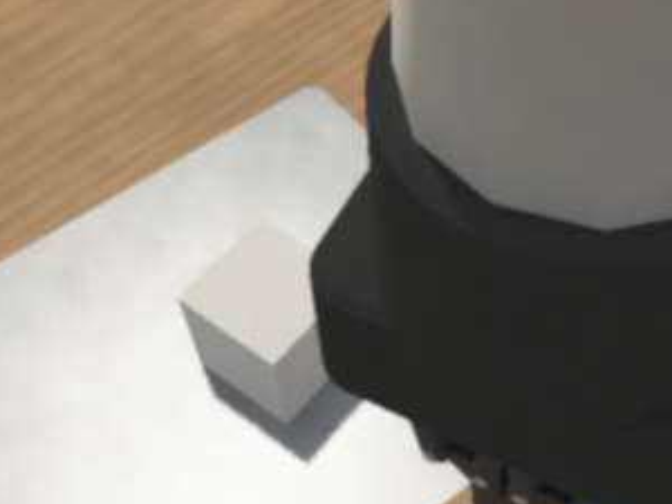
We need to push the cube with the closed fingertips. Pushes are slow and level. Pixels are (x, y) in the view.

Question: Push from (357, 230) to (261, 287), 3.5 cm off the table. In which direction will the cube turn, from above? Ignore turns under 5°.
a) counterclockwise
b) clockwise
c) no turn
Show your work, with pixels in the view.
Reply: In the view, it goes mostly left.
The center of mass is at (274, 321). Projected to the push's height, it's at (272, 311).
The push's line passes above the center of mass.
Pushing left, above the center of mass, turns it counterclockwise.
Answer: a
